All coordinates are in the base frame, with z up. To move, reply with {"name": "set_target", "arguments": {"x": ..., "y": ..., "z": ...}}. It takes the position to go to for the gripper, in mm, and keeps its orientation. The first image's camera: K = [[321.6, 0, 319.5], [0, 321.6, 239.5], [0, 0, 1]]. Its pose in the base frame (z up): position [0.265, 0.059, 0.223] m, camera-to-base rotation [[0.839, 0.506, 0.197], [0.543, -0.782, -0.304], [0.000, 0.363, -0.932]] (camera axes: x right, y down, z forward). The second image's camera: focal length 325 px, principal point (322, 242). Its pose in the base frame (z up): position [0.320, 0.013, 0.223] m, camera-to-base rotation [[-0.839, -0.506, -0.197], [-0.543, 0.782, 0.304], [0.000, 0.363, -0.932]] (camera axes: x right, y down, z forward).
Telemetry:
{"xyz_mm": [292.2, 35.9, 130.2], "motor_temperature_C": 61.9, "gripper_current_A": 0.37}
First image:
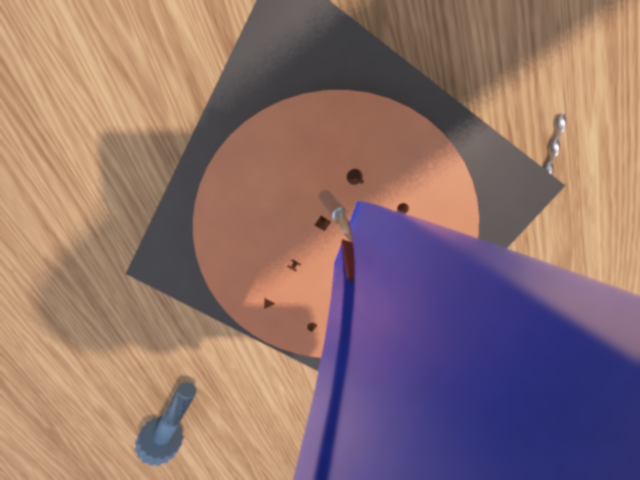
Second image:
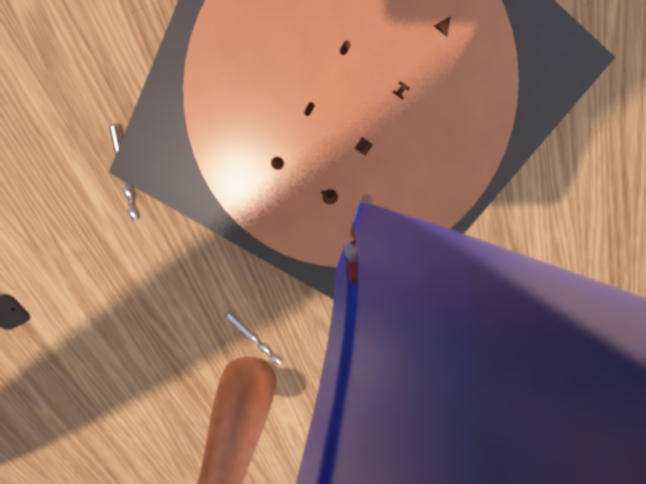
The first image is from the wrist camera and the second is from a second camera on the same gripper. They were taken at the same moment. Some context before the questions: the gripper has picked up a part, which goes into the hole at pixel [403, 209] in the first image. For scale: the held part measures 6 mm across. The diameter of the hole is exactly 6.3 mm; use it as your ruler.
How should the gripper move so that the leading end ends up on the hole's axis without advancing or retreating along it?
{"name": "set_target", "arguments": {"x": 334.3, "y": 47.8, "z": 130.2}}
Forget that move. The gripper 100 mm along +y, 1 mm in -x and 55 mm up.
{"name": "set_target", "arguments": {"x": 291.2, "y": 135.9, "z": 185.2}}
